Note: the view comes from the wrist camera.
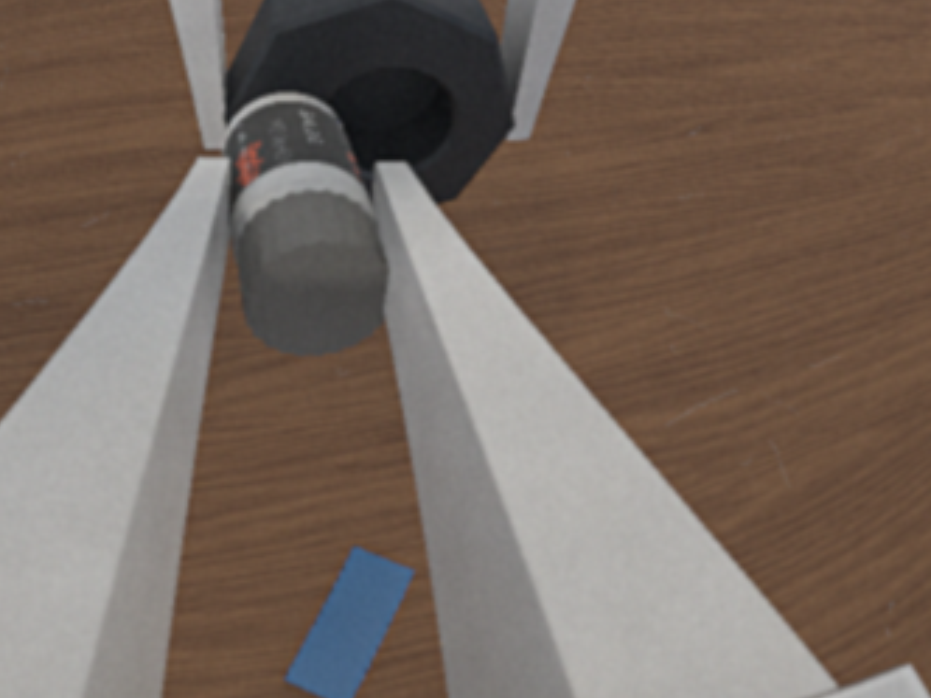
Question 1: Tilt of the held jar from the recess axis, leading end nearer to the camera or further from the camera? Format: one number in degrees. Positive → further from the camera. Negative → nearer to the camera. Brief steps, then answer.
Leading end at (282, 143)
30 mm back along its center line: (306, 243)
If it were straight, that would be at (288, 267)
The difference has a component of 19.0 px nearer to the camera
At about 4.44 px/mm, that's 19.0 / 4.44 = 4.3 mm
Its back end leans asin(4.3 / 30) = 8° that way, so its leading end points further from the camera
Answer: 8

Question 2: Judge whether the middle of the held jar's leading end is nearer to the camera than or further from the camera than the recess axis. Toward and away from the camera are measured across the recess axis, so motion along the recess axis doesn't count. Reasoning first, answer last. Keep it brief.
Leading end at (282, 143), recess at (389, 126)
Gap along the axis ≈ 7.7 mm
Pushed straight in, it lands at (281, 117)
Its miss has a component of 23.7 px nearer to the camera
Scale that way ≈ 4.09 px/mm
Offset = 23.7 / 4.09 = 5.8 mm
Answer: Nearer

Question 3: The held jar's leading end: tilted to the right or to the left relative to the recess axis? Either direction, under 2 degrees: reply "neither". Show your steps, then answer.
Leading end at (282, 143)
30 mm back along its center line: (306, 243)
If it were straight, that would be at (288, 267)
The difference has a component of 22.1 px to the right
At about 6.58 px/mm, that's 22.1 / 6.58 = 3.4 mm
Its back end leans asin(3.4 / 30) = 7° that way, so its leading end points to the left
Answer: Left

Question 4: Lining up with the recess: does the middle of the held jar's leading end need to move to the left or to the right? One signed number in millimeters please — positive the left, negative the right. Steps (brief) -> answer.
Leading end at (282, 143), recess at (389, 126)
Gap along the axis ≈ 7.7 mm
Pushed straight in, it lands at (281, 117)
Its miss has a component of 106.2 px to the left
Scale that way ≈ 5.2 px/mm
Offset = 106.2 / 5.2 = 20.4 mm
Answer: -20.4

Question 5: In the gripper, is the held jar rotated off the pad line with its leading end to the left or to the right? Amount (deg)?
Left, 8 degrees

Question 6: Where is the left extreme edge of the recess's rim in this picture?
(324, 135)
